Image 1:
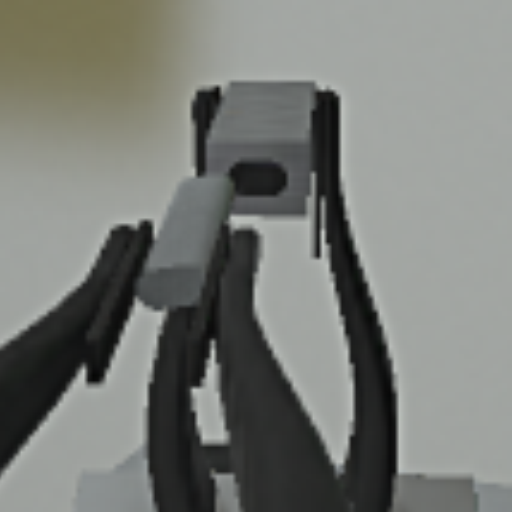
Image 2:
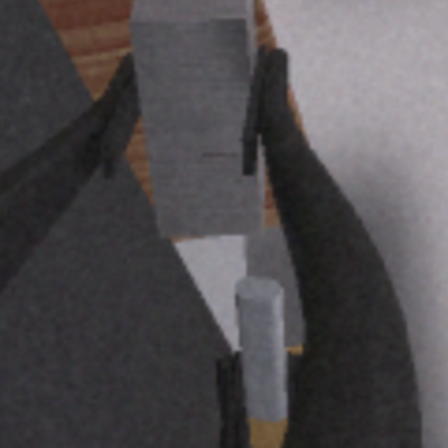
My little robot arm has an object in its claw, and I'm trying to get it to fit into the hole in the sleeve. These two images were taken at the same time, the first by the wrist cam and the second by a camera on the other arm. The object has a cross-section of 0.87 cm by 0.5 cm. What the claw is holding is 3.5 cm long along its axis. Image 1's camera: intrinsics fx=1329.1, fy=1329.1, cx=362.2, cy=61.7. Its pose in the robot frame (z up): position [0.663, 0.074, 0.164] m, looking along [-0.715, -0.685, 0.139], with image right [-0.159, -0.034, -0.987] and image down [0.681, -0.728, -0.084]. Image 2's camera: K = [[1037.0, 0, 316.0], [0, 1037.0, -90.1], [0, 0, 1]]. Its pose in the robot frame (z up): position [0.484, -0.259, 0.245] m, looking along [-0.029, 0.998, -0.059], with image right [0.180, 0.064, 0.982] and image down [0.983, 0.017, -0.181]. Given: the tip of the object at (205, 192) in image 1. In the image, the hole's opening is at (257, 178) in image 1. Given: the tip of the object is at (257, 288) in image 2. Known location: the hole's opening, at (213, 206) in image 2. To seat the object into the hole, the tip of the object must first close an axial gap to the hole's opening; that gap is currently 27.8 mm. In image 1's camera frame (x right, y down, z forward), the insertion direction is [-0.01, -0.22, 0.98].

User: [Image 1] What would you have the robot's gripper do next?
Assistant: Twist the object 10° clockwise, as seen from its rear end. Move the object 7.0 mm right and 4.9 mm farther from the camera. Then slide it straight in.
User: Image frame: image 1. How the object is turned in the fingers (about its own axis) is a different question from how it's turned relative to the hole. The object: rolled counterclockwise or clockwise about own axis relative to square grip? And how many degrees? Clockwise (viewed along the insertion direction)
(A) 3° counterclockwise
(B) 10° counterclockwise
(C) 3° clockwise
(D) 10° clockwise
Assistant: B
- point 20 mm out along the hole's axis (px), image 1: (247, 219)
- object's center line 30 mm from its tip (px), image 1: (178, 271)
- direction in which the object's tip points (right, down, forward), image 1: [-0.01, -0.22, 0.98]
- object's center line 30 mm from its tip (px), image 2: (265, 392)
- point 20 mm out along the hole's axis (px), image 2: (222, 289)
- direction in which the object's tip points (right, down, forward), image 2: [-0.02, -0.87, -0.49]
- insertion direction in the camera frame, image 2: [-0.03, -0.87, -0.50]
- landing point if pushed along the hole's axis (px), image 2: (248, 176)
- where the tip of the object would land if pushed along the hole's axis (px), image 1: (223, 139)
